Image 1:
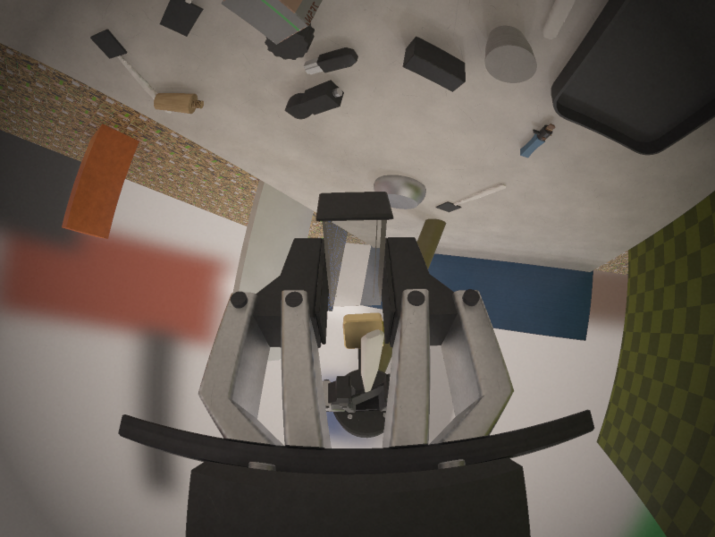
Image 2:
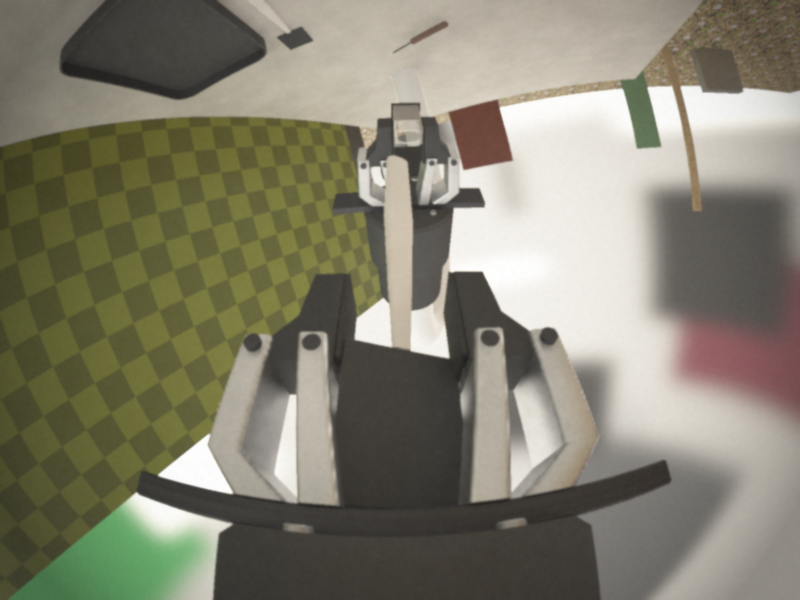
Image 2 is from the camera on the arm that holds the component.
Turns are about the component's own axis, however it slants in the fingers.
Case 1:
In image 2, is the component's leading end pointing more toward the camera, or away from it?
Away

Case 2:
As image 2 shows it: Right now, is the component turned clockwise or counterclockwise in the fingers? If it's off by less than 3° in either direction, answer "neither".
Clockwise

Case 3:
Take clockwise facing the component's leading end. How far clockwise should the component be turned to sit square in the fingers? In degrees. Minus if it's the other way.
+21.6
